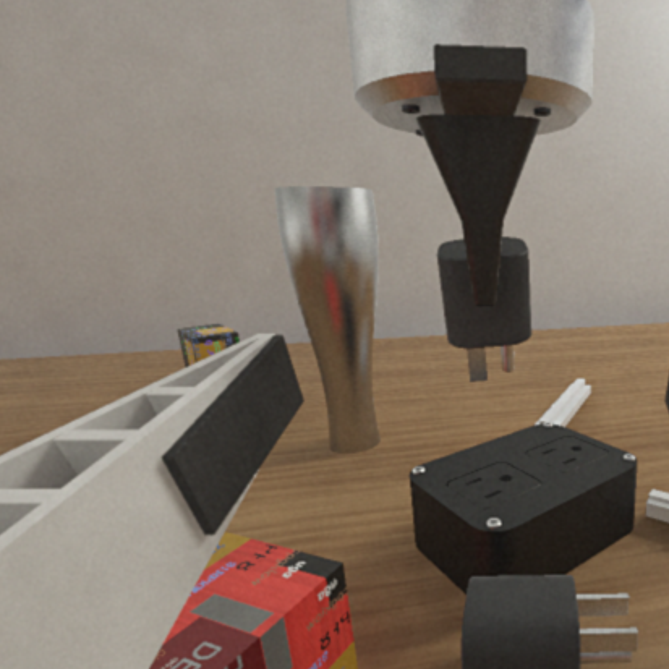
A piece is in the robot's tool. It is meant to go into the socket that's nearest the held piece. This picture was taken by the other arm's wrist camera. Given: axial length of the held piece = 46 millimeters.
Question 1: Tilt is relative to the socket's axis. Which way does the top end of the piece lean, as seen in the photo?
Left

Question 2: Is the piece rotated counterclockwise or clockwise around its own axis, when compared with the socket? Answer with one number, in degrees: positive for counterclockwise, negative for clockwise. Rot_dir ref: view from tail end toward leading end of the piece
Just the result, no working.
-35

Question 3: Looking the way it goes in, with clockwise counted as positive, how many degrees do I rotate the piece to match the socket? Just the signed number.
-35

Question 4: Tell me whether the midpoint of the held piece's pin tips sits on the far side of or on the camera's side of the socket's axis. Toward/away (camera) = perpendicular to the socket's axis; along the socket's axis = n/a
far side

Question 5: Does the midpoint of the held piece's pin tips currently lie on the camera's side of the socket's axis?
no

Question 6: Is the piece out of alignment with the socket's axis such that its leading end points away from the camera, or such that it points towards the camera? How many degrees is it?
away, 12 deg

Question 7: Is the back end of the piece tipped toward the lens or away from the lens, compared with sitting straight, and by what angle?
Toward the lens, 12°
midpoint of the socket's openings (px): (494, 483)
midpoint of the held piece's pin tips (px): (492, 371)
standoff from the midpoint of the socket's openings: 43.4 mm
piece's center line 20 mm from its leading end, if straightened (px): (490, 317)
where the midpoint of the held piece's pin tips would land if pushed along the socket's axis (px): (496, 477)
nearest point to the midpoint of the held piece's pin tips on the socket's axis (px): (490, 375)
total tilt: 12 deg
